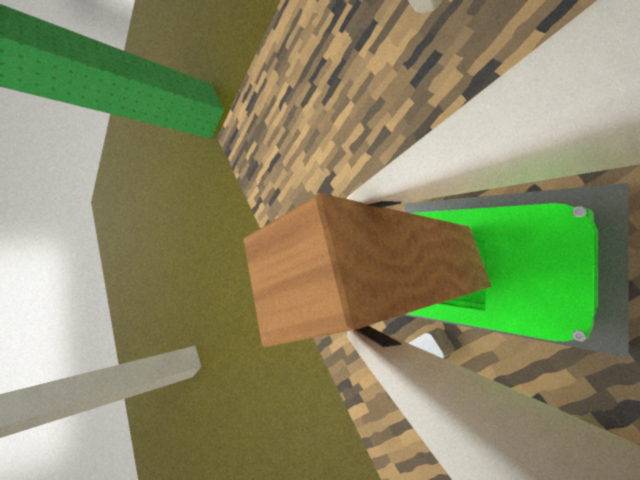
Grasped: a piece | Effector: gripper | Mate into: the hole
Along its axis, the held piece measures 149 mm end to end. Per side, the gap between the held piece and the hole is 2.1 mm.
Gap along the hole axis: 4.1 mm
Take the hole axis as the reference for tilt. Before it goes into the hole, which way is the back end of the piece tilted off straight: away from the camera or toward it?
The back end is tilted 3.2° toward the camera.
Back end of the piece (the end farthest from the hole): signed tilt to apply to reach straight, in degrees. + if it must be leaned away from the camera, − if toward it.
3.2°
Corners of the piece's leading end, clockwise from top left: (416, 247), (468, 228), (489, 285), (433, 298)
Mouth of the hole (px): (449, 272)
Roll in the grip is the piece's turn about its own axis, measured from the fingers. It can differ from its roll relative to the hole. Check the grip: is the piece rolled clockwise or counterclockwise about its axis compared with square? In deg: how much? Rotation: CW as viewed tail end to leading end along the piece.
Counterclockwise, 19.3°
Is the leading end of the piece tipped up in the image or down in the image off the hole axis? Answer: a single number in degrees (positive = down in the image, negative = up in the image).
+1.3
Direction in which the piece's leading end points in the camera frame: [0.66, 0.03, 0.75]
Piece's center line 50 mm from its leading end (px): (419, 266)
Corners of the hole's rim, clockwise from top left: (419, 240), (484, 241), (484, 309), (419, 300)
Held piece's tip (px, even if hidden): (450, 264)
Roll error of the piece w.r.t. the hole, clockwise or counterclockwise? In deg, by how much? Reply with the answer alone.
Counterclockwise, 19.4°
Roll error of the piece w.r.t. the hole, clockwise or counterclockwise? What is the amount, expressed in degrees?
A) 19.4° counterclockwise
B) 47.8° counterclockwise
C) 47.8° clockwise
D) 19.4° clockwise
A
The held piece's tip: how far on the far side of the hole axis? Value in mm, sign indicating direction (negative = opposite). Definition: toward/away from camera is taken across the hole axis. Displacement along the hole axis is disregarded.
-3.4
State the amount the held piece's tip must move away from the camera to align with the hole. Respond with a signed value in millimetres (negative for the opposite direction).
+3.4
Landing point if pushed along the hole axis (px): (452, 264)
